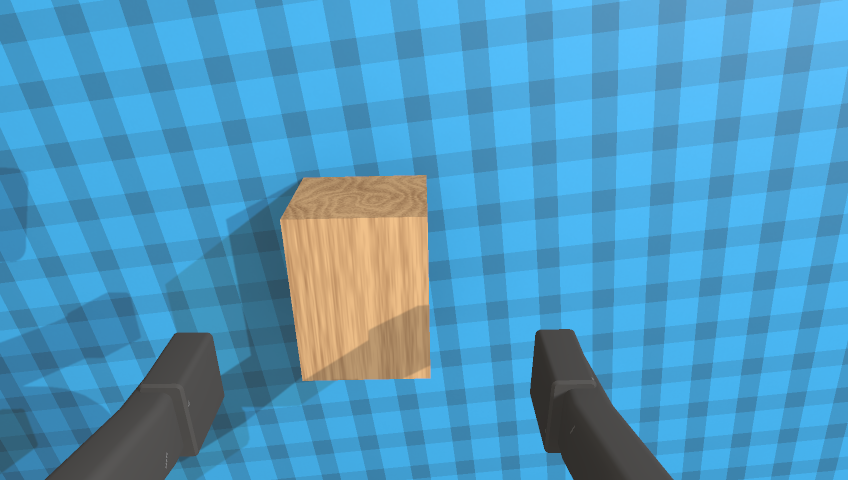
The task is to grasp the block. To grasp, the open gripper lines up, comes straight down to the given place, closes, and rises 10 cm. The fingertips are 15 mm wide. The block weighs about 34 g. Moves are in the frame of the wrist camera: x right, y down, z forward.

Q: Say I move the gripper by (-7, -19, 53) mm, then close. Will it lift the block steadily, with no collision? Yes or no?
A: Yes
